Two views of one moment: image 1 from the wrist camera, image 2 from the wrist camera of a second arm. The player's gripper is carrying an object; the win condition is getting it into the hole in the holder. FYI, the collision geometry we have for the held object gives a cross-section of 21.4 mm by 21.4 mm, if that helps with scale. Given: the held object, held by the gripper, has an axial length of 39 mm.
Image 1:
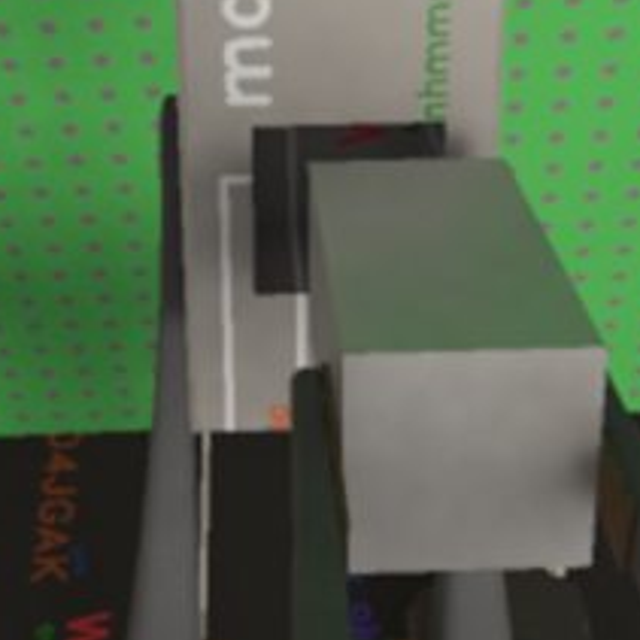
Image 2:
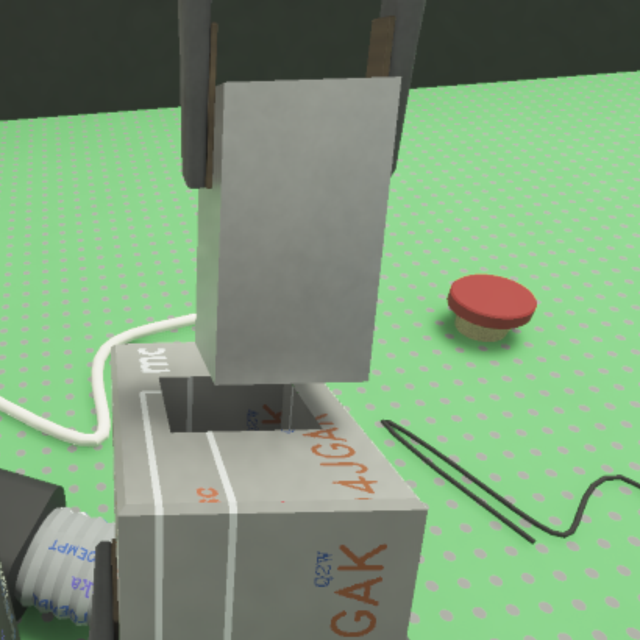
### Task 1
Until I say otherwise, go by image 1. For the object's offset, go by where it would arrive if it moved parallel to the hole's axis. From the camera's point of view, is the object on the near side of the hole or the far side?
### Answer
The far side.
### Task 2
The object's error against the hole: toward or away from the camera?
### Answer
Away
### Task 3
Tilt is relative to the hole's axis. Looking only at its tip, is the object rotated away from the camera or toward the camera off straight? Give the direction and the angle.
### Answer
Away from the camera, 2°
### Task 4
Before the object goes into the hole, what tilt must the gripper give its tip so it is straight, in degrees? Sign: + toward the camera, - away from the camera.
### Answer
+2°
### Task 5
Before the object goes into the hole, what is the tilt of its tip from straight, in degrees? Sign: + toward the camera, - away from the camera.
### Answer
-2°
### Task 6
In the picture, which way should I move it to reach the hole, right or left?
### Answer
left
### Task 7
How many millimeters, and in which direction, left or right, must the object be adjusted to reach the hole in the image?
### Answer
5.3 mm, left
